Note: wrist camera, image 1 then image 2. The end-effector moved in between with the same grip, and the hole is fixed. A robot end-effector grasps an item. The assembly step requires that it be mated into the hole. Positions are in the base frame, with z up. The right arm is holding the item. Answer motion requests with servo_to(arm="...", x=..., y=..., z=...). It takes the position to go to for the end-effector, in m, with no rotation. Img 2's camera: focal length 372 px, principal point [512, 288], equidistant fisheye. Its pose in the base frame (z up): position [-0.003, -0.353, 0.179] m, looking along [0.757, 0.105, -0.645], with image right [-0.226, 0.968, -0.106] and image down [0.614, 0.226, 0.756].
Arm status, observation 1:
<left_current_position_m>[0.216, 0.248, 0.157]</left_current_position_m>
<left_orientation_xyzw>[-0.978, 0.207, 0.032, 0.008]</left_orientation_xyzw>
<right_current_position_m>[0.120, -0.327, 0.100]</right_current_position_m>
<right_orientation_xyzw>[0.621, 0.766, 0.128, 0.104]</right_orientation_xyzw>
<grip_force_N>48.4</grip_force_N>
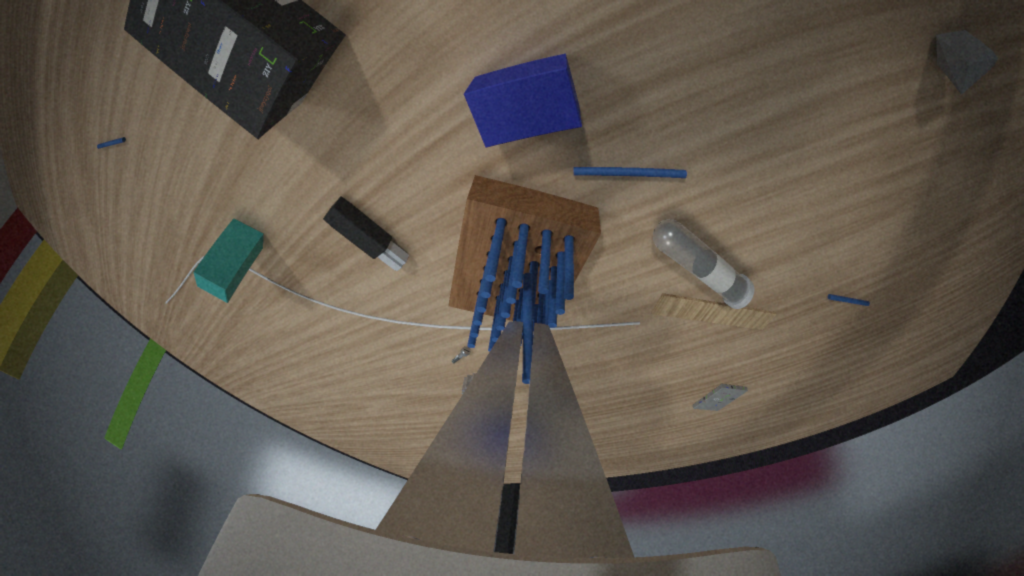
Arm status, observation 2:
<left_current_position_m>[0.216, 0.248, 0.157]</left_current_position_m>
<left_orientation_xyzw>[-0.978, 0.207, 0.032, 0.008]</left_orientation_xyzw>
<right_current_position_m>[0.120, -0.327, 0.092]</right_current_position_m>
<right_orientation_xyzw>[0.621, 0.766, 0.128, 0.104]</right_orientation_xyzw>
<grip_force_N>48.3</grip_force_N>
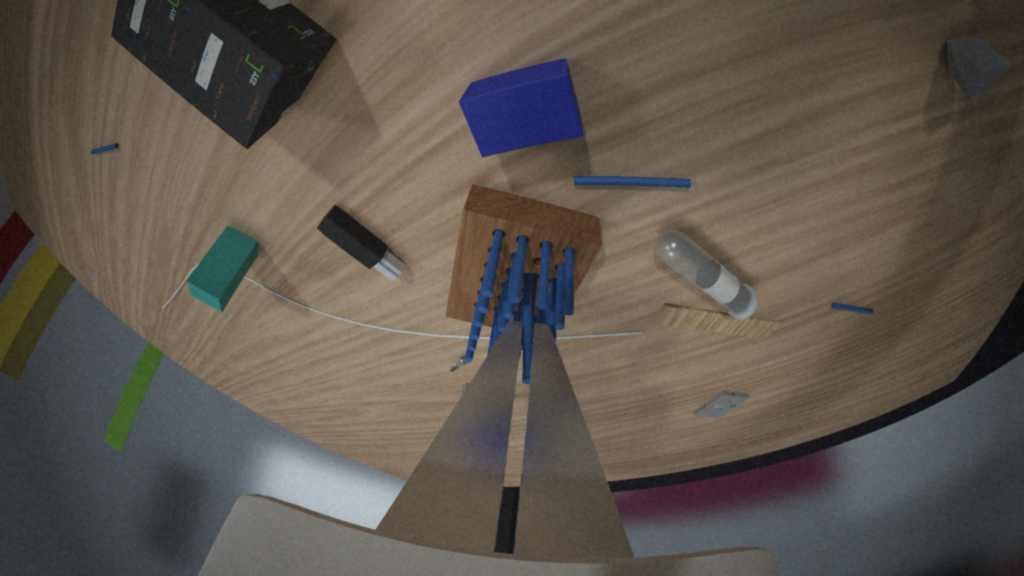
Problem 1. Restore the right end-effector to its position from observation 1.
servo_to(arm="right", x=0.120, y=-0.327, z=0.100)
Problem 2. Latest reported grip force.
48.3 N
